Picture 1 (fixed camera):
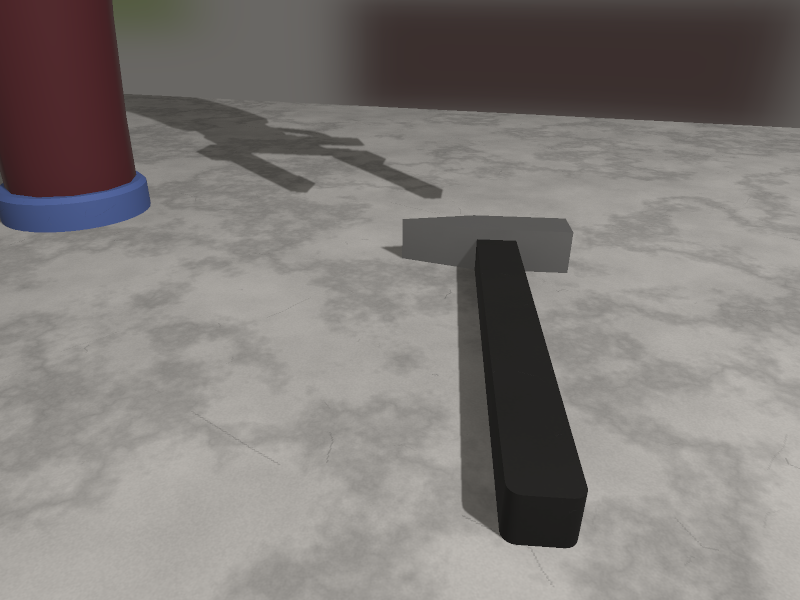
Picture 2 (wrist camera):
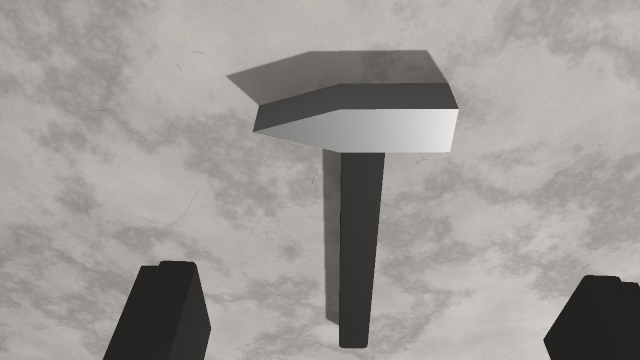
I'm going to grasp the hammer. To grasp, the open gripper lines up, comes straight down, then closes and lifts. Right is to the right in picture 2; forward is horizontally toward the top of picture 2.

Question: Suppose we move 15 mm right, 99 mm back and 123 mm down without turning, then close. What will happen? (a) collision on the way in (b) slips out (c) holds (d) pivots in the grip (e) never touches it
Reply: c
